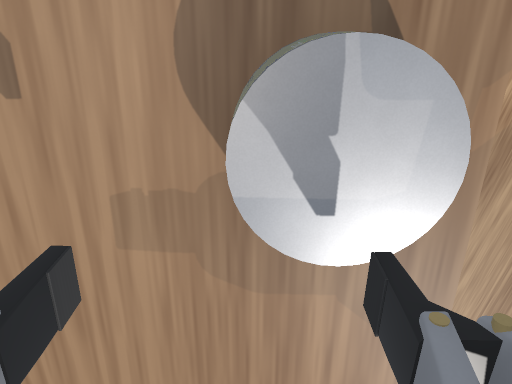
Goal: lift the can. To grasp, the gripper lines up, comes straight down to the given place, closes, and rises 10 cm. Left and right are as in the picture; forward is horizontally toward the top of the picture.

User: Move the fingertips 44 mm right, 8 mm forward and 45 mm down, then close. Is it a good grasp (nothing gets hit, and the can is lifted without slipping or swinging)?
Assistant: Yes
